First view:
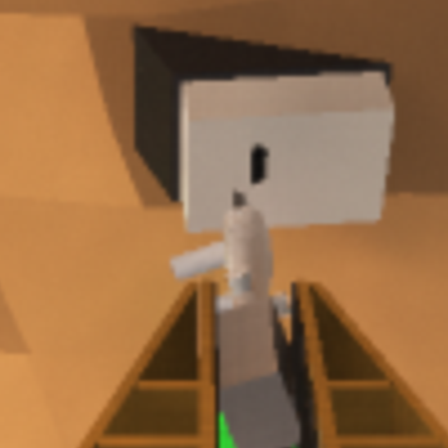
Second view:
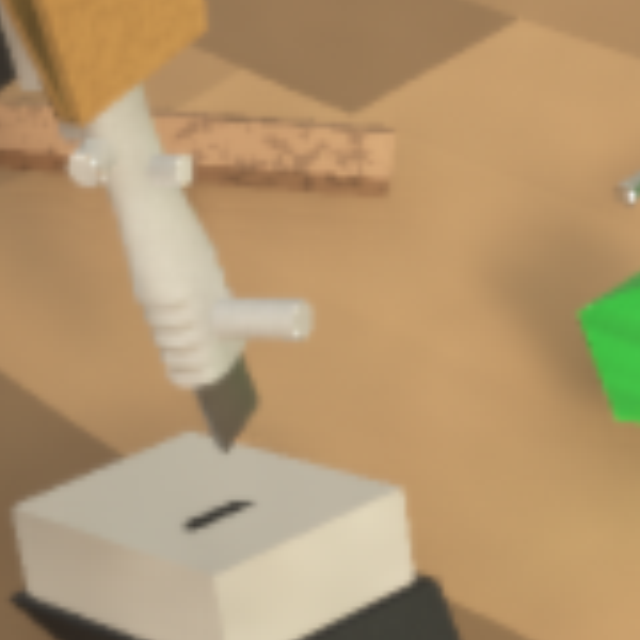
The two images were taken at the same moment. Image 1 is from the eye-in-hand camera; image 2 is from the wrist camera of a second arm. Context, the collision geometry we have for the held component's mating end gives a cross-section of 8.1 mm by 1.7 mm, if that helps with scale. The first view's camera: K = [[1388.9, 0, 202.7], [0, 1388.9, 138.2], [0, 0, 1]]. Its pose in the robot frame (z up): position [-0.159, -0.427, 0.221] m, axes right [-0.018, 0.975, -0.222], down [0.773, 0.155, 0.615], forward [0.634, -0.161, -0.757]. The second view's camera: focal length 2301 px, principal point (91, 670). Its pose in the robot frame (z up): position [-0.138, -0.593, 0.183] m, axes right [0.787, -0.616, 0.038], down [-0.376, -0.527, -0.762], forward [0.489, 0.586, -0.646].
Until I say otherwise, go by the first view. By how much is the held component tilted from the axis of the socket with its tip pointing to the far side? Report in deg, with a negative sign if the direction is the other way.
19.6
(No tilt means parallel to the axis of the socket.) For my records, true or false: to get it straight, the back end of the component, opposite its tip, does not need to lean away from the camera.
False
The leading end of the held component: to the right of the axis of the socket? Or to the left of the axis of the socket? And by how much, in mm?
left, 3.9 mm
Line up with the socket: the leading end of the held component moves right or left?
right
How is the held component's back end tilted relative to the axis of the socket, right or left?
left
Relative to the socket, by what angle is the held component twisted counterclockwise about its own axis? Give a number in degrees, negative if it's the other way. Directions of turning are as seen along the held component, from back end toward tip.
19.4
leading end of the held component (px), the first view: (245, 210)
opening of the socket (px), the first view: (259, 164)
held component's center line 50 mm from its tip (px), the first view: (255, 364)
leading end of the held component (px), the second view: (236, 427)
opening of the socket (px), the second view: (216, 514)
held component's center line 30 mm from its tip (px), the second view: (137, 177)
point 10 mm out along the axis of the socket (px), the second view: (202, 422)
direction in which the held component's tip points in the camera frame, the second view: [0.34, 0.69, 0.63]
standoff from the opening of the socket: 9.6 mm
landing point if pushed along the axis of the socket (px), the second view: (250, 516)
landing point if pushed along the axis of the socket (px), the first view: (237, 172)
